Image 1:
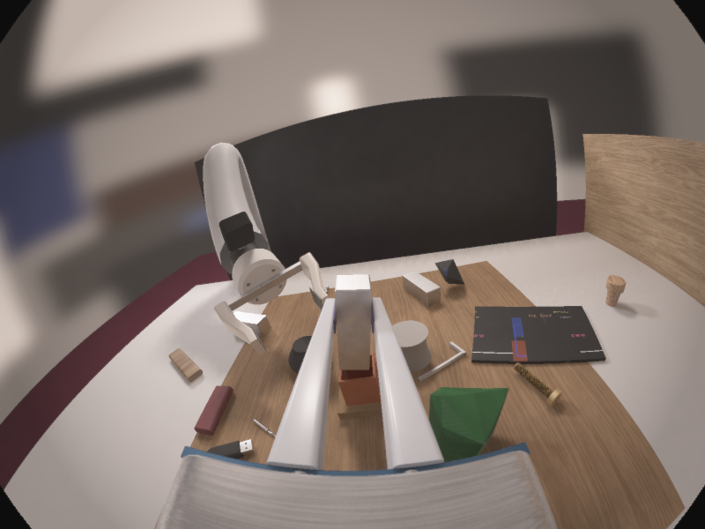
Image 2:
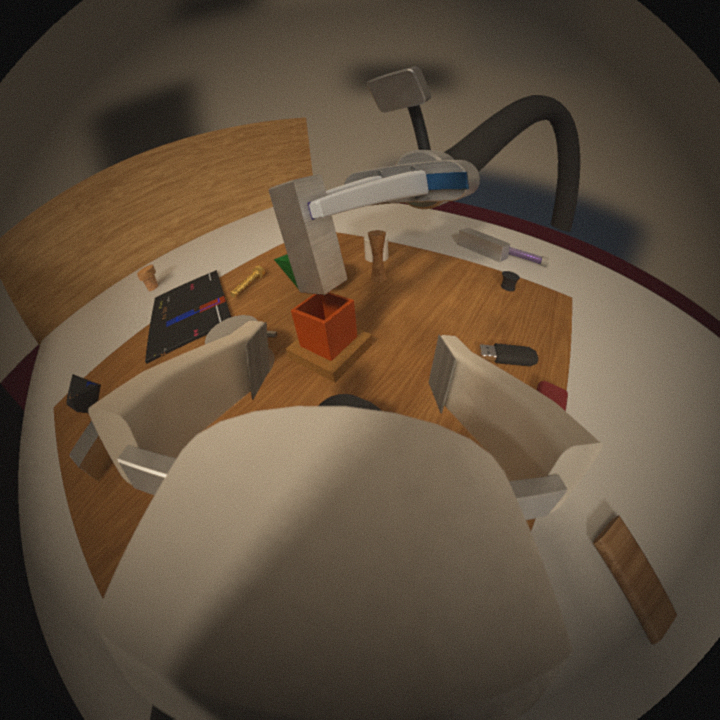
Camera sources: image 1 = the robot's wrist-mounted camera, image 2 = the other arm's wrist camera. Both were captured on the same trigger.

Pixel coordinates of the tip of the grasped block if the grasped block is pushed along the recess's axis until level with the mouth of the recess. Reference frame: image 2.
(326, 301)

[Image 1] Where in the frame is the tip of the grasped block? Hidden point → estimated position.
(354, 360)

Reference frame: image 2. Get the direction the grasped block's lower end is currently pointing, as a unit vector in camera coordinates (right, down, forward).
[0.20, 0.78, 0.59]

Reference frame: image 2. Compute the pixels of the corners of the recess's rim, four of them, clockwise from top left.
(295, 309), (320, 291), (349, 300), (324, 320)

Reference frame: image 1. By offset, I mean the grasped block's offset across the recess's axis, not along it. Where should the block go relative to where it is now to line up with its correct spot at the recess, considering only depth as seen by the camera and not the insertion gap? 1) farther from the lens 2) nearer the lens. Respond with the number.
1

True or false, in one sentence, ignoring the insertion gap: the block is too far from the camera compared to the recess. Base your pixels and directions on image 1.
False, it is not too far from the camera.

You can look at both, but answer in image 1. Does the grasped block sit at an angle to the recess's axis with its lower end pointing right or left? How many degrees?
left, 10°

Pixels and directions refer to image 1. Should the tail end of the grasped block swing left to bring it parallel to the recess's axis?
yes

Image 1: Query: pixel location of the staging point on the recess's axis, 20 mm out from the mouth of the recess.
(352, 349)

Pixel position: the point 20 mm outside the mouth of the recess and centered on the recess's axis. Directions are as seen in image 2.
(317, 278)

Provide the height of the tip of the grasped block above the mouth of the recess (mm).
11.8 mm

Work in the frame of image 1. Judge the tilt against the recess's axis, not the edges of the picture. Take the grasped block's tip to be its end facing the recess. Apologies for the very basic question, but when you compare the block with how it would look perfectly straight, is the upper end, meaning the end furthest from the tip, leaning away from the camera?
No

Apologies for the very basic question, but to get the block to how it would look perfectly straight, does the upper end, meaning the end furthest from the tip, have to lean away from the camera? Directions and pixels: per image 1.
Yes

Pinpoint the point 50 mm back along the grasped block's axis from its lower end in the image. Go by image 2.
(303, 213)

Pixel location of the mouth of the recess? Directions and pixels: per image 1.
(356, 367)

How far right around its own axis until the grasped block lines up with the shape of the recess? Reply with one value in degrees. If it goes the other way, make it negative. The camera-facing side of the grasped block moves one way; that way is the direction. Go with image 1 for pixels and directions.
-1

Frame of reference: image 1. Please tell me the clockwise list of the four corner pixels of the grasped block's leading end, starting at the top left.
(341, 351), (366, 351), (367, 369), (340, 369)

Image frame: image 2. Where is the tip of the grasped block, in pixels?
(323, 286)

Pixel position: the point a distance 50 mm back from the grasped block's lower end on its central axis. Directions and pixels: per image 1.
(353, 308)

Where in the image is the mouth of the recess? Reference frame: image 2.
(322, 304)

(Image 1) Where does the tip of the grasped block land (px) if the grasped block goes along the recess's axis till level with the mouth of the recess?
(356, 370)

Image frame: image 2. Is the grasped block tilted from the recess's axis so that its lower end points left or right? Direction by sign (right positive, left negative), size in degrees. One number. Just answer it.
6
